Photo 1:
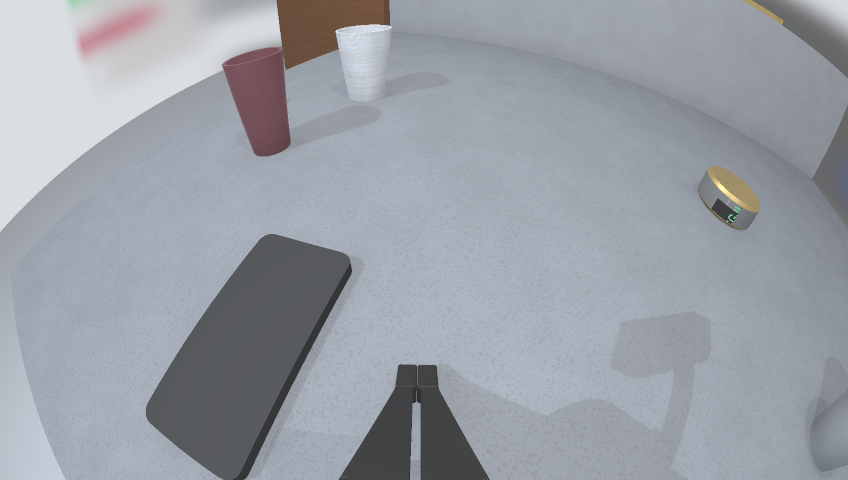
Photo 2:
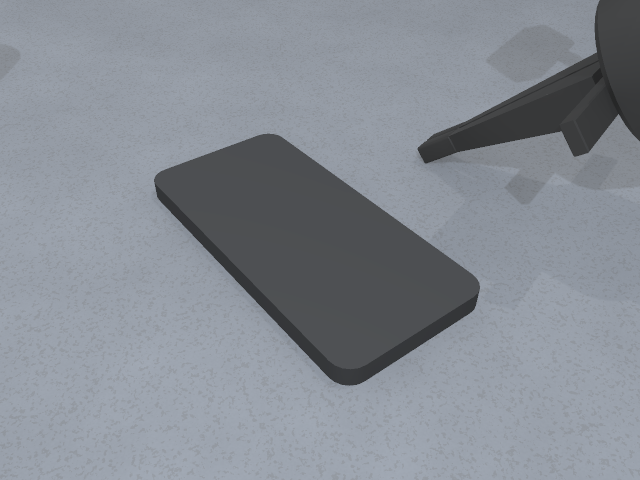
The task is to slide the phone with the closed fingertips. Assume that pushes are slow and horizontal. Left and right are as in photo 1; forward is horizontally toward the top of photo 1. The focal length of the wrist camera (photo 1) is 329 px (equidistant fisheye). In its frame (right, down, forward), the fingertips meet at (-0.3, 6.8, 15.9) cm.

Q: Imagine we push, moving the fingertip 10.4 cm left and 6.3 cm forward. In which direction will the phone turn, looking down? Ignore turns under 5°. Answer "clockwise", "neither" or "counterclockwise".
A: counterclockwise

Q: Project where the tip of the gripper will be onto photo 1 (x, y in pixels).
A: (262, 271)

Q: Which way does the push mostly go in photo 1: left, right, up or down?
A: left

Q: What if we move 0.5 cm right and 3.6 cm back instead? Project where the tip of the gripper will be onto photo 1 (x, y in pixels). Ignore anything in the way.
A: (427, 440)
